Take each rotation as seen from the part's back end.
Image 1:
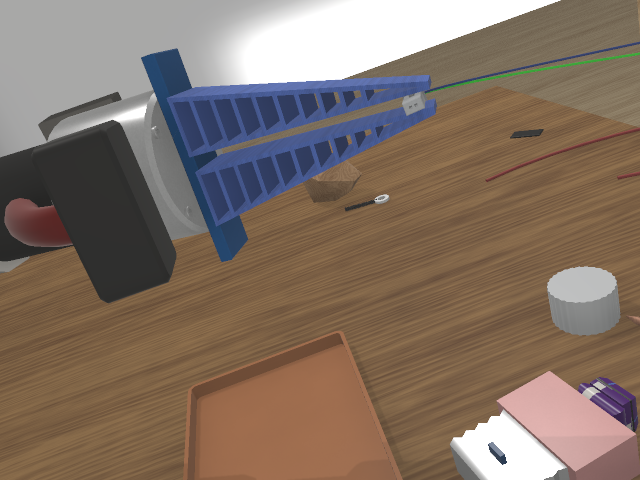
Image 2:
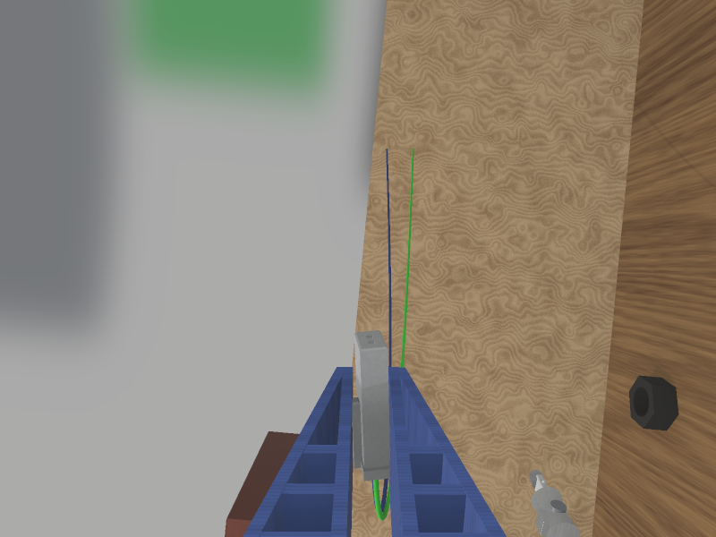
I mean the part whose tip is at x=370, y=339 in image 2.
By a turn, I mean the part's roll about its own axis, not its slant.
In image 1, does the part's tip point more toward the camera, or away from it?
Toward
